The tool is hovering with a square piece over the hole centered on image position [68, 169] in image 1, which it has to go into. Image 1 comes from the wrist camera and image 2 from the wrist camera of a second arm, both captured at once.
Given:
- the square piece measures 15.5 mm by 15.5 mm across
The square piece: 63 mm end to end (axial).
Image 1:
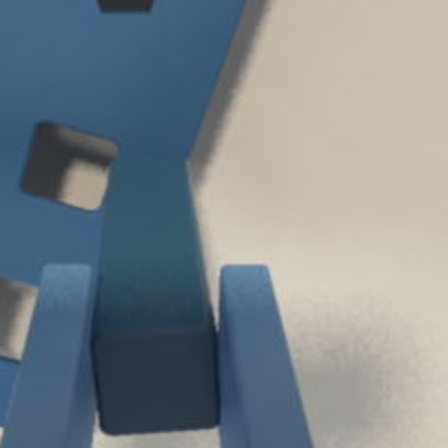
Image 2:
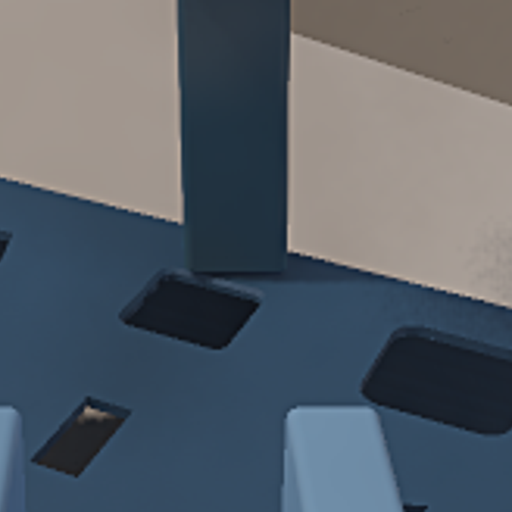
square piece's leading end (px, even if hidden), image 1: (150, 193)
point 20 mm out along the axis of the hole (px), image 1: (57, 216)
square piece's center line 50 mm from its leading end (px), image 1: (155, 329)
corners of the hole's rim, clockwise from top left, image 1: (38, 120), (120, 144), (97, 216), (18, 194)
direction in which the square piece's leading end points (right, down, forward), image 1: [-0.02, -0.37, 0.93]
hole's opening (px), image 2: (193, 306)
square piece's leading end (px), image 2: (236, 249)
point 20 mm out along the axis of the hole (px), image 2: (198, 185)
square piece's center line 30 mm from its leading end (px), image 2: (234, 67)
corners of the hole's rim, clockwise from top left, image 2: (167, 267), (266, 294), (222, 349), (118, 319)
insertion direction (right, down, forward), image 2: [-0.02, 0.86, 0.52]
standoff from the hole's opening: 0.7 mm
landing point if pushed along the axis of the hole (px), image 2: (236, 253)
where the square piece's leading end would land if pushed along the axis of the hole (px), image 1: (150, 191)
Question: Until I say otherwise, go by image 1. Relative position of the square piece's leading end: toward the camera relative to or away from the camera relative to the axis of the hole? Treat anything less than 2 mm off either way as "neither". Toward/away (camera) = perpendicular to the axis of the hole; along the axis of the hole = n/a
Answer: away
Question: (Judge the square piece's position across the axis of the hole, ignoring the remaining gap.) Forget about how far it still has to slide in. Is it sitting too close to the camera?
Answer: No
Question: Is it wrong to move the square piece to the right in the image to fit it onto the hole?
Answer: Yes
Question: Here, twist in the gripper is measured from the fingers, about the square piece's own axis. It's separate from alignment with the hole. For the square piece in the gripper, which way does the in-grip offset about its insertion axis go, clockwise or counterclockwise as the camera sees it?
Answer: counterclockwise
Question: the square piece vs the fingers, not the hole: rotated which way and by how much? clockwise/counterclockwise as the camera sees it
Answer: counterclockwise, 4°
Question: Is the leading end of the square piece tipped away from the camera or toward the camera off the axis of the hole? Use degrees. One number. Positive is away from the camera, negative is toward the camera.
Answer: 3
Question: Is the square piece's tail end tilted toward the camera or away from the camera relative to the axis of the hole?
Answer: toward
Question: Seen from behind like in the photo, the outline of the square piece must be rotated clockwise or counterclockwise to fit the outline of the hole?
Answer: clockwise
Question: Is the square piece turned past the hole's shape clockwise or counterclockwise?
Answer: counterclockwise
